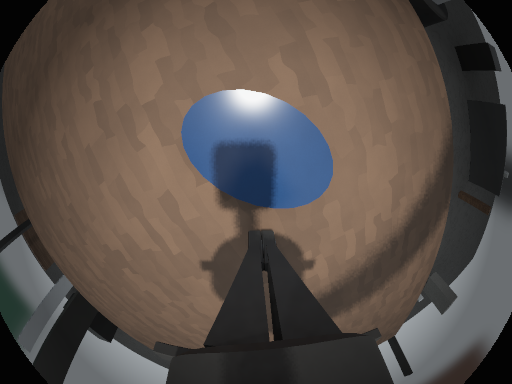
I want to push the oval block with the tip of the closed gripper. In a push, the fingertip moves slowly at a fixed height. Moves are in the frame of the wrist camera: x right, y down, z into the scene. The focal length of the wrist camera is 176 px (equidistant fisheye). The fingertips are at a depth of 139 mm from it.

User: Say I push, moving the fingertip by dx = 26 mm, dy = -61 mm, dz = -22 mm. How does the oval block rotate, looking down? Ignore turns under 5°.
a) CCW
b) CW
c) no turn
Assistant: a

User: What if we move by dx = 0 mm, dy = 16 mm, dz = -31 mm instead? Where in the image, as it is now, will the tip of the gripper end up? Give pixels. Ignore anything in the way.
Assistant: [261, 269]
